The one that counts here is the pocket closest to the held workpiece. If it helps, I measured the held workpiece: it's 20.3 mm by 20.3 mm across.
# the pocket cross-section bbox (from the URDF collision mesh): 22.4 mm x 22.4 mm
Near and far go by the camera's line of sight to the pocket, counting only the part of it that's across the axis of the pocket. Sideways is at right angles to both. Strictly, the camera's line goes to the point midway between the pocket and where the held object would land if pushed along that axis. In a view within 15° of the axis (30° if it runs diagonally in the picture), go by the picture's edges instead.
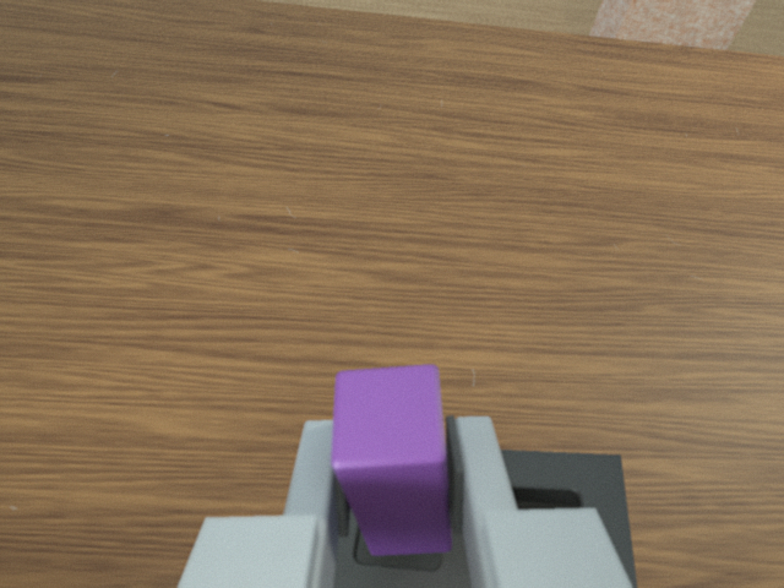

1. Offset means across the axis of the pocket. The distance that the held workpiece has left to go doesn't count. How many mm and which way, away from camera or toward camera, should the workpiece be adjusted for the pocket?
1 mm away from the camera.
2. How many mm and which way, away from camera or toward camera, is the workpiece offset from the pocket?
1 mm toward the camera.
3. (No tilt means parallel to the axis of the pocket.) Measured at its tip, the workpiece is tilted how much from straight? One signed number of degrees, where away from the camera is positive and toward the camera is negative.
+3.3°
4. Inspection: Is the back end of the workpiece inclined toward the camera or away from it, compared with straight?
The back end is inclined 3.3° toward the camera.
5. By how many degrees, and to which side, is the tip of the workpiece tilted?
4.6° to the left
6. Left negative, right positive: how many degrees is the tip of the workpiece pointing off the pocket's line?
-4.6°
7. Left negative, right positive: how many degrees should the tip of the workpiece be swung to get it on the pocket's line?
4.6°
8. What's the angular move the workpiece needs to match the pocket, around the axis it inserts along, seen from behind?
9.4 degrees clockwise
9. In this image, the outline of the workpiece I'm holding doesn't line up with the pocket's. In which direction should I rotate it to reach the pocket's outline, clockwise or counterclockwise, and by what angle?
Clockwise, 9.4°.
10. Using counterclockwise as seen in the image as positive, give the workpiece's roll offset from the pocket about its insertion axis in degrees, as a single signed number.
9.4
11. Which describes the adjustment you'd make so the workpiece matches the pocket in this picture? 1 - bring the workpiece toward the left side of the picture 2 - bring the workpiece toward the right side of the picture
1
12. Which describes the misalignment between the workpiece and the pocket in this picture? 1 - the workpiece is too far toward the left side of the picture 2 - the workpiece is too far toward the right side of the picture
2
